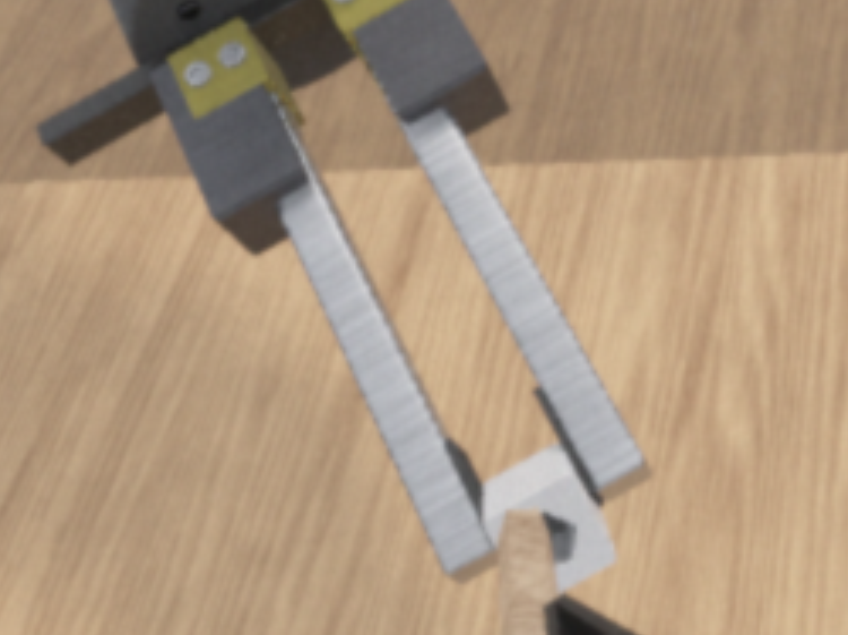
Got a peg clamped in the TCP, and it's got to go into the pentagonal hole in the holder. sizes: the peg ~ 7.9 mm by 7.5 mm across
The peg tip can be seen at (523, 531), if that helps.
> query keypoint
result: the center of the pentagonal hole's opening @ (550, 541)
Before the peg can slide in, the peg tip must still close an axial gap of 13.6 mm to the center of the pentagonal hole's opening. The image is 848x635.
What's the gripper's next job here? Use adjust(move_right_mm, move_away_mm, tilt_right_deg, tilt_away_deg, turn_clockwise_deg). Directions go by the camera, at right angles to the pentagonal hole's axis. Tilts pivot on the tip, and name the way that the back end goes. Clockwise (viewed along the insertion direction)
adjust(3.8, 6.1, 0, 0, 26)
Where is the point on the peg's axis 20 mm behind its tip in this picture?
(527, 572)
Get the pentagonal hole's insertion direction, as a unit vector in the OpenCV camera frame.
[0.02, 0.01, 1.00]
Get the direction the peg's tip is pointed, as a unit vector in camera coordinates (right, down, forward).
[0.02, 0.01, 1.00]
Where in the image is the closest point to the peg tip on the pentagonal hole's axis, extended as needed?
(555, 567)
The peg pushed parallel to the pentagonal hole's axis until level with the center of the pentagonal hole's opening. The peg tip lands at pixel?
(520, 506)
